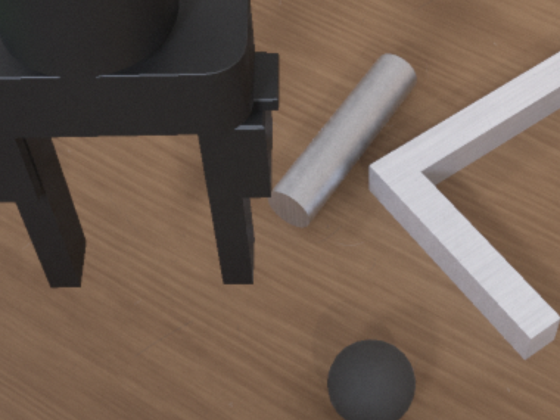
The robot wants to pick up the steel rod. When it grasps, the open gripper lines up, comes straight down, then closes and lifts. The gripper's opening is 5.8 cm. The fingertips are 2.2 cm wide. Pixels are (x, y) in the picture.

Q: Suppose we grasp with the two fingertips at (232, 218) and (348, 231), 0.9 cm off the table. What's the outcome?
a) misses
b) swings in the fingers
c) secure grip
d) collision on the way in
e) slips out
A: e
